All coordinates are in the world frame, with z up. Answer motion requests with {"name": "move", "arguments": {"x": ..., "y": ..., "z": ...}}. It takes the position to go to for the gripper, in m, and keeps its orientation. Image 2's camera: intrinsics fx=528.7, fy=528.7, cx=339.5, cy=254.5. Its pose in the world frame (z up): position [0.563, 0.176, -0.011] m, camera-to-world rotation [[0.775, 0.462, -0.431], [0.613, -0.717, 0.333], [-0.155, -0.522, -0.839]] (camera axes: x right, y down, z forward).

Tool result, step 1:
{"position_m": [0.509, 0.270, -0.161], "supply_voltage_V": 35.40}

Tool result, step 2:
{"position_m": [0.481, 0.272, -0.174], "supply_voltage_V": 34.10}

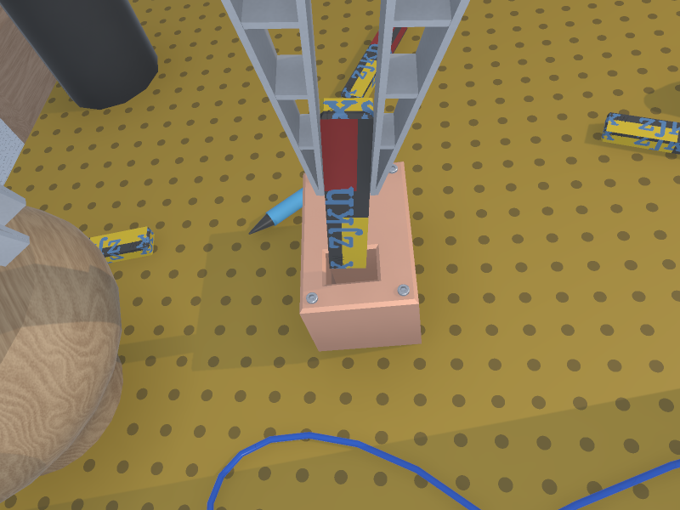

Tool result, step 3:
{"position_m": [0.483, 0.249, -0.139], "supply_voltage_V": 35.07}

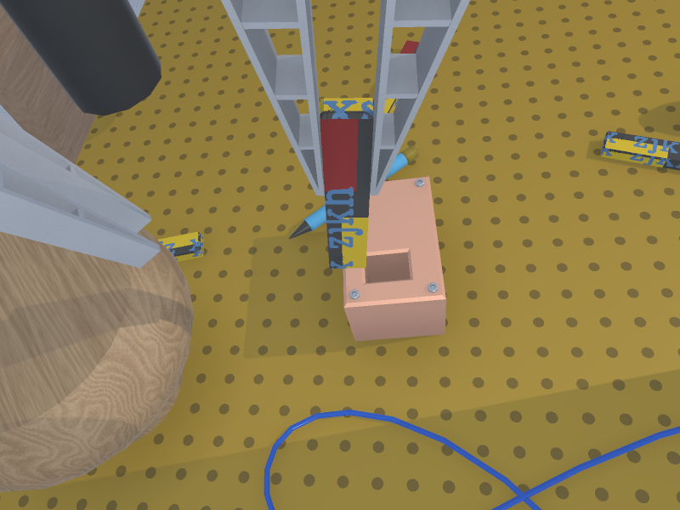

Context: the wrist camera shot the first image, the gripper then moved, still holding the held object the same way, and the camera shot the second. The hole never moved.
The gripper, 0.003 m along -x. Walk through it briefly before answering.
Now at [0.483, 0.249, -0.139]
Move by [-0.003, 0.000, 0.000]
x: 0.483 - 0.003 = 0.480
y: 0.249 + 0.000 = 0.249
z: -0.139 + 0.000 = -0.139
So: {"name": "move", "arguments": {"x": 0.480, "y": 0.249, "z": -0.139}}
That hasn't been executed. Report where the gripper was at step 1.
[0.509, 0.270, -0.161]
